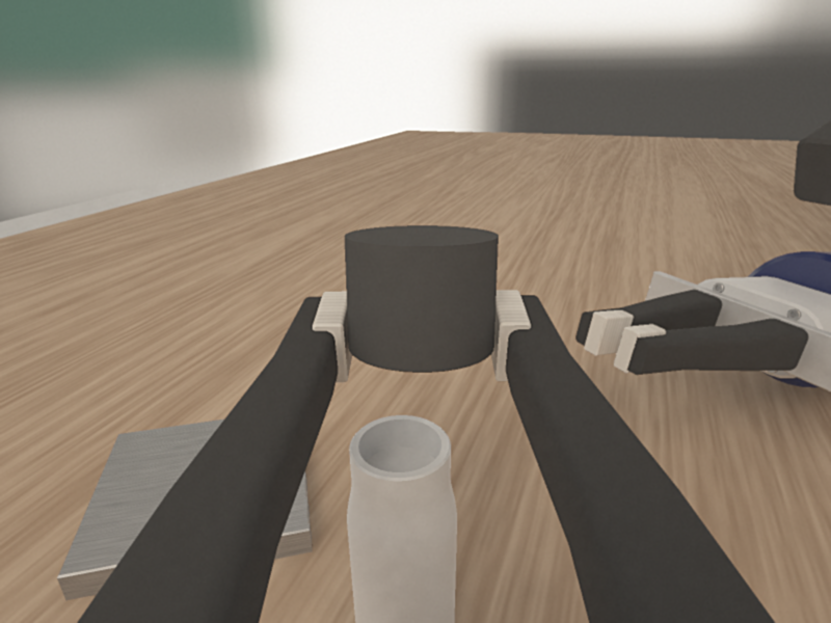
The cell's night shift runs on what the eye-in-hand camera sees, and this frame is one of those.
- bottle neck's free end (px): (400, 444)
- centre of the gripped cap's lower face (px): (421, 345)
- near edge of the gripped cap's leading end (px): (423, 373)
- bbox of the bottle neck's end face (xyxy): [351, 415, 448, 477]
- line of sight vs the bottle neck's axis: 52°
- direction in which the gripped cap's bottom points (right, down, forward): [0.00, 0.96, 0.27]
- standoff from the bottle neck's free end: 32.4 mm
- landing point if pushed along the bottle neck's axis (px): (422, 455)
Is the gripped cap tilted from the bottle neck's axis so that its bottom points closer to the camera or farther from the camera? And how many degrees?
closer, 9°
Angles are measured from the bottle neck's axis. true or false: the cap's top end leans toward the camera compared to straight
false
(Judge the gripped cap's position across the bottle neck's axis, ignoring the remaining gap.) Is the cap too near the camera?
Yes
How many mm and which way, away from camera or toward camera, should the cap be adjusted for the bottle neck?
5.1 mm away from the camera.
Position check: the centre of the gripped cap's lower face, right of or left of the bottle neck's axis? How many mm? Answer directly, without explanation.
right, 5.7 mm
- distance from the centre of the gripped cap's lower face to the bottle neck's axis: 7.7 mm
